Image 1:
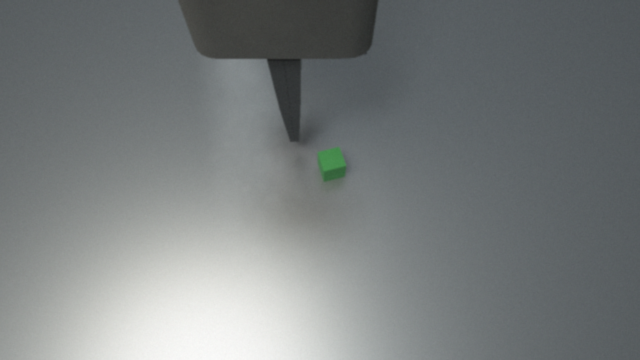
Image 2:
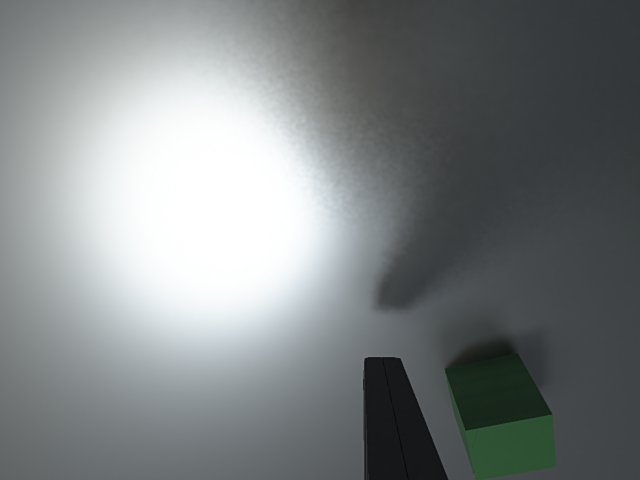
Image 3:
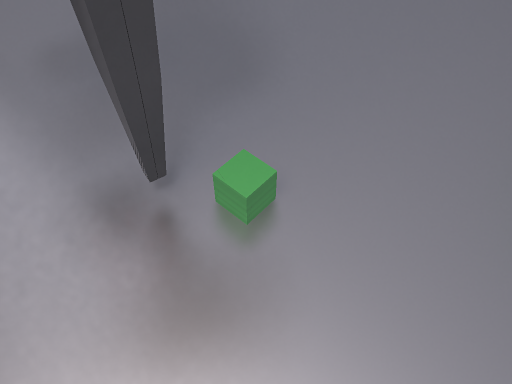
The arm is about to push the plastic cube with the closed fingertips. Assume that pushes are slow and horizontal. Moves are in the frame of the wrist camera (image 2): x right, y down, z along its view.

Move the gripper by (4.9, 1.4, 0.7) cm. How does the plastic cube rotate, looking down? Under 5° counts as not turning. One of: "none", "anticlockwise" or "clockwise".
clockwise

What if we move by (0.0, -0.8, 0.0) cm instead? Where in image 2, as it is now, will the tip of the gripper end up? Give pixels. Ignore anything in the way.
(380, 331)

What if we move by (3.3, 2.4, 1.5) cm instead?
(493, 434)
